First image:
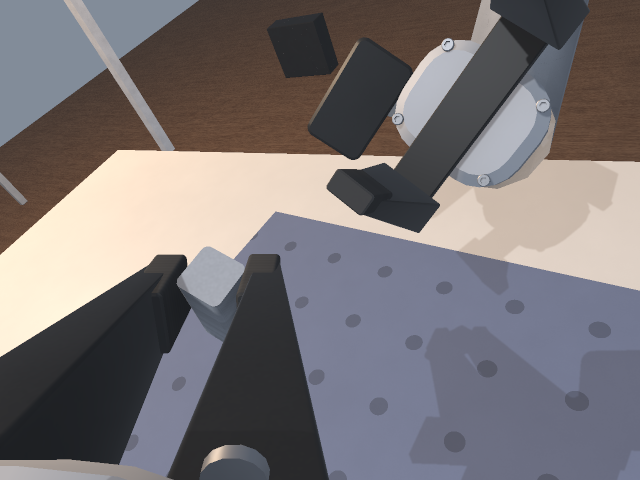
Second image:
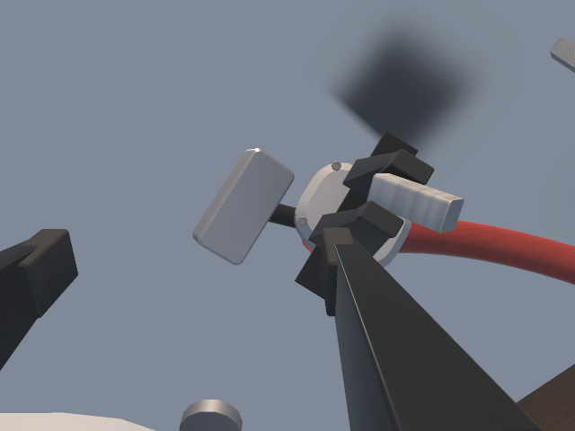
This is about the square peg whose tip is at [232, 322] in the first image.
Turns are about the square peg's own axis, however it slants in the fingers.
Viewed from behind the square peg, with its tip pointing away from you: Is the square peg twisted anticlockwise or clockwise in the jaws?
Clockwise
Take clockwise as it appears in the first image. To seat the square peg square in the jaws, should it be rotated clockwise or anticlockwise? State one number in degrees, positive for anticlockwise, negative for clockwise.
31
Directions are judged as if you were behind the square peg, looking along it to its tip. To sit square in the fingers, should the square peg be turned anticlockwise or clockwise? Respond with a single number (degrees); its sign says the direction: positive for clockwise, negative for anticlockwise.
-31
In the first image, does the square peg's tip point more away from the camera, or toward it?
Away
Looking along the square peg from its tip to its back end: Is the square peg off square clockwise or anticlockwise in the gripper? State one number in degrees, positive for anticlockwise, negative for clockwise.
31
